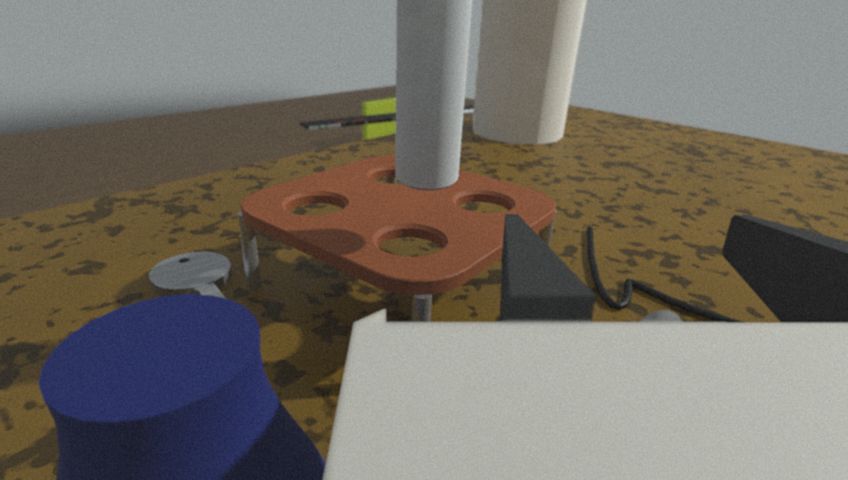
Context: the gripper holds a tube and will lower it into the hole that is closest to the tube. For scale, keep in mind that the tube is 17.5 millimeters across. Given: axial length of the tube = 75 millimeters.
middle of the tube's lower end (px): (426, 178)
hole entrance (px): (410, 238)
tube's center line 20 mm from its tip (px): (429, 107)
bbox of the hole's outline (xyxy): [376, 224, 444, 254]
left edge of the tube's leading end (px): (398, 177)
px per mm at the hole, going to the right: 3.4
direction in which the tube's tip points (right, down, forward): [-0.03, 0.86, 0.52]
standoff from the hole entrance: 18.7 mm
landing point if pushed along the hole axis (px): (423, 238)
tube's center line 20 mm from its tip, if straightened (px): (430, 105)
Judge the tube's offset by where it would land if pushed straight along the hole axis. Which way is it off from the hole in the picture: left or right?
Right
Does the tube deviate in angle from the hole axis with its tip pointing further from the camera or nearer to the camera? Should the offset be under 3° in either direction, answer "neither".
further
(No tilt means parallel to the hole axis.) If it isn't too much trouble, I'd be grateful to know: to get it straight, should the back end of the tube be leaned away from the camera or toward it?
Away
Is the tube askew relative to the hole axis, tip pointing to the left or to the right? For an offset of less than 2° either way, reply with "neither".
neither
